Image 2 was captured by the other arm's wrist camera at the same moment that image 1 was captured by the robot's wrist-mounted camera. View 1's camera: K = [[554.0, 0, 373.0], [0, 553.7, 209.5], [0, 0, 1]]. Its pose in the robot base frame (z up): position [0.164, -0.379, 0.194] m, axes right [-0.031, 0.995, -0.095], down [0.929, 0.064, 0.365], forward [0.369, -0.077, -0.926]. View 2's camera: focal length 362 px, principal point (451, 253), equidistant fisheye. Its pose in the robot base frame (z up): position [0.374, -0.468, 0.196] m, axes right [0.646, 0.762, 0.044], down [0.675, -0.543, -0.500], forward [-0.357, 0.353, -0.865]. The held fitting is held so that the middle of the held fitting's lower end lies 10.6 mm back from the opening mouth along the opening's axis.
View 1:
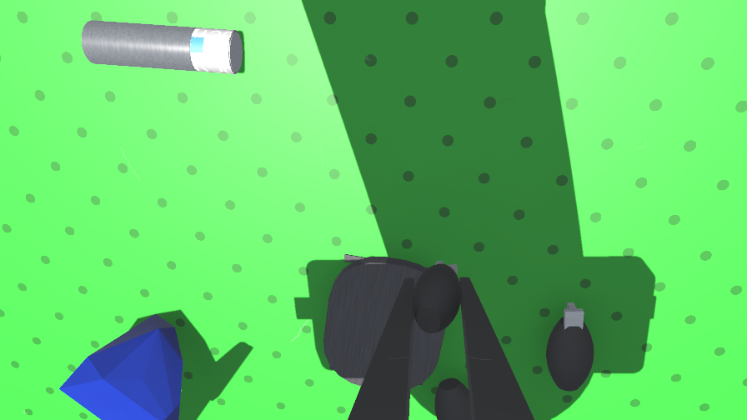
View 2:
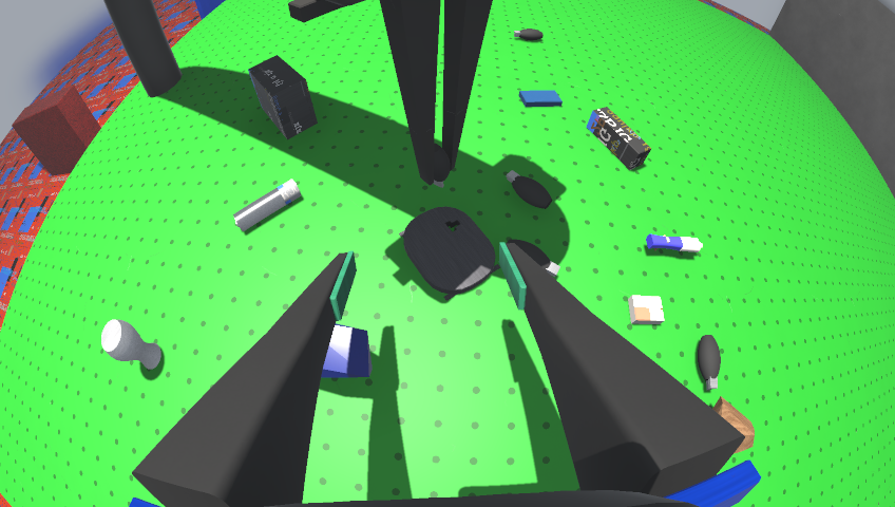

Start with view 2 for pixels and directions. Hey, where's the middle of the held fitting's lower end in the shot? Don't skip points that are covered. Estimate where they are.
(440, 182)
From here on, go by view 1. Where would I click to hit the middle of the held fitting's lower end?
(448, 268)
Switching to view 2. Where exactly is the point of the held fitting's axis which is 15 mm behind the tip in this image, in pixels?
(437, 169)
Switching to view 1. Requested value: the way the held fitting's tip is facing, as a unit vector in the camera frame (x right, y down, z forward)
[0.28, -0.34, 0.90]
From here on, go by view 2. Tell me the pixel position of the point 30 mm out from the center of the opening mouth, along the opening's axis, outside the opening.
(456, 194)
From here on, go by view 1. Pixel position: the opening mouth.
(416, 311)
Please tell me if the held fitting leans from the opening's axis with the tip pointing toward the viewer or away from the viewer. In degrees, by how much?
1 degree away
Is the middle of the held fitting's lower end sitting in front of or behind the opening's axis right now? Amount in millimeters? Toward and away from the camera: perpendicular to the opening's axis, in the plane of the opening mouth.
25 mm in front
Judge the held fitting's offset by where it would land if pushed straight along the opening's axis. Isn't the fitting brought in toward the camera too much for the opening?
Yes
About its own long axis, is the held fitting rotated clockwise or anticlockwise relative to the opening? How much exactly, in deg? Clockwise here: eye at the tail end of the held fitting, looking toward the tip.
24 degrees anticlockwise
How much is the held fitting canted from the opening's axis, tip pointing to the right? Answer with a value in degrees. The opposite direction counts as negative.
11
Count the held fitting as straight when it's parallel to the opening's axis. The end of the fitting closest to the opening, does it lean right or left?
It leans right.
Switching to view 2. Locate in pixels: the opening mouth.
(453, 224)
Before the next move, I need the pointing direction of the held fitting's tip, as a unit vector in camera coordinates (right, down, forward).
[0.11, 0.39, 0.91]
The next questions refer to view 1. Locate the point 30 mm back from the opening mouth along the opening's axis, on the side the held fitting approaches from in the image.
(414, 359)
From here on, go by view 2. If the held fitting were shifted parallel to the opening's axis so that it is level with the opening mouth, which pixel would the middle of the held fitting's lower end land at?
(440, 192)
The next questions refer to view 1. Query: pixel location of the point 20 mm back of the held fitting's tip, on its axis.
(437, 294)
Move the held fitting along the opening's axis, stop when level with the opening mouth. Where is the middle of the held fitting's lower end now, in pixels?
(447, 254)
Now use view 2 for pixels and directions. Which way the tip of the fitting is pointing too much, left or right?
It points too much to the right.
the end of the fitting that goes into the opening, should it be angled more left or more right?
left
